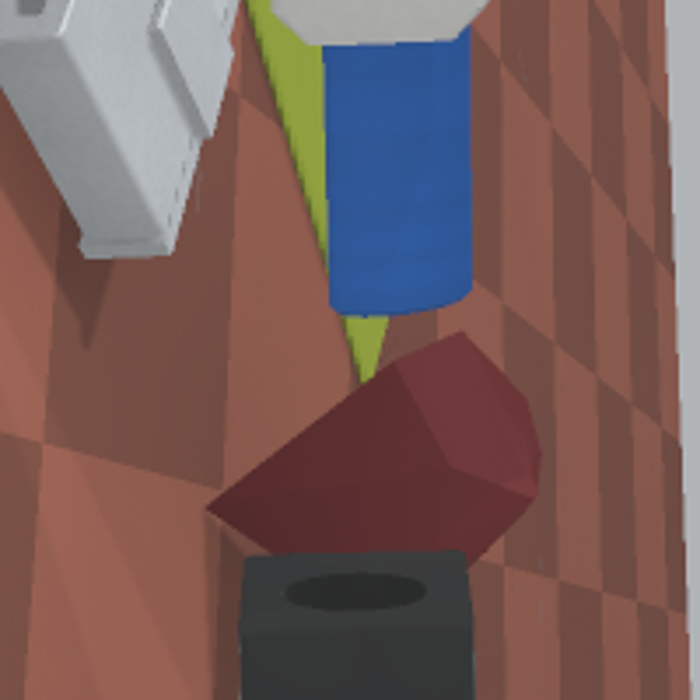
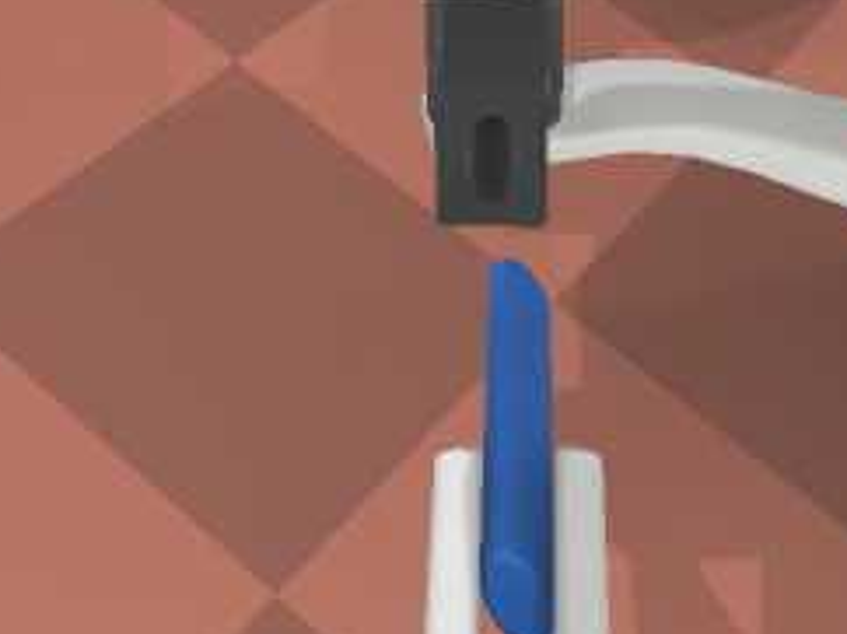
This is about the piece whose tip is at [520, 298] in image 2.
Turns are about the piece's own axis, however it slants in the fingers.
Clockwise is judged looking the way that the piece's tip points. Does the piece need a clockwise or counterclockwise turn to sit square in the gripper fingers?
Clockwise

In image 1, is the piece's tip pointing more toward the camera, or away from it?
Away

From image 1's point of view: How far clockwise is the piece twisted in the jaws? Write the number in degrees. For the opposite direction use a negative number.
-18

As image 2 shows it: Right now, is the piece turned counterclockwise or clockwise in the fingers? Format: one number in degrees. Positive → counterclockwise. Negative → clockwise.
+18
